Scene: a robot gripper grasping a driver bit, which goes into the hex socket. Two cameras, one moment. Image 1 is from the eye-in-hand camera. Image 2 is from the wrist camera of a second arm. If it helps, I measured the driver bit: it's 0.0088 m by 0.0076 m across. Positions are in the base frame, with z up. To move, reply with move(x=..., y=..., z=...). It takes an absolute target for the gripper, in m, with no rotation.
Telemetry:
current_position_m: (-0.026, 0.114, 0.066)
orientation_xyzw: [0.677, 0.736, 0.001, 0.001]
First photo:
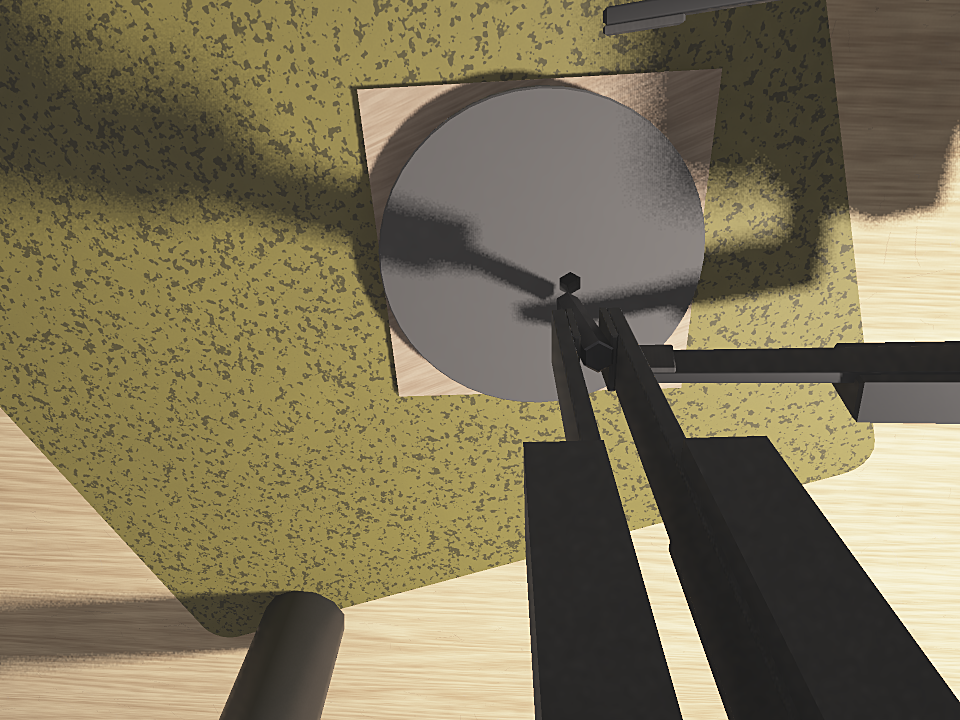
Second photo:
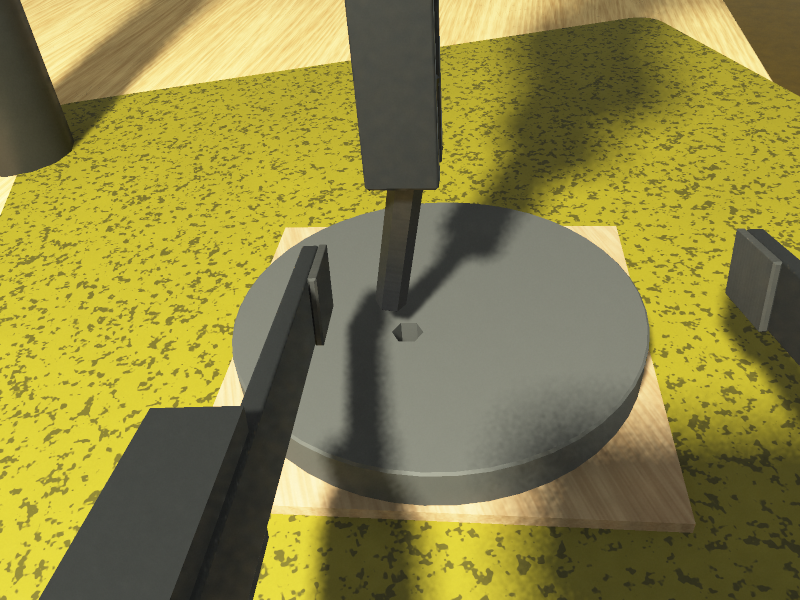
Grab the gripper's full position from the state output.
(-0.026, 0.114, 0.066)
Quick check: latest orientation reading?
[0.677, 0.736, 0.001, 0.001]
